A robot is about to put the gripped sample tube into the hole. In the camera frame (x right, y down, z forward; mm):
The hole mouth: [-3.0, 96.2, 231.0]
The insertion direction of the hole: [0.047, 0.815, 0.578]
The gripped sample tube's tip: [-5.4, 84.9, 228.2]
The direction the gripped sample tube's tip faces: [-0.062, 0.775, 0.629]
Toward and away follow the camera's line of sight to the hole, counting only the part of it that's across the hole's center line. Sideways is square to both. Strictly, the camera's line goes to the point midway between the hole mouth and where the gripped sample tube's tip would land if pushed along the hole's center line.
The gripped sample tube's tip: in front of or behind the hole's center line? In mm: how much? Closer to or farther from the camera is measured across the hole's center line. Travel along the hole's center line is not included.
4.4 mm behind
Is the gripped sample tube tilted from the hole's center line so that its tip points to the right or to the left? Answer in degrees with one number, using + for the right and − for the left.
-6
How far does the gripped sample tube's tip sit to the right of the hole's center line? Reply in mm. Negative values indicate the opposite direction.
-1.4
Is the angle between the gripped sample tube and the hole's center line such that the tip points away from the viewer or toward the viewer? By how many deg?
4° away
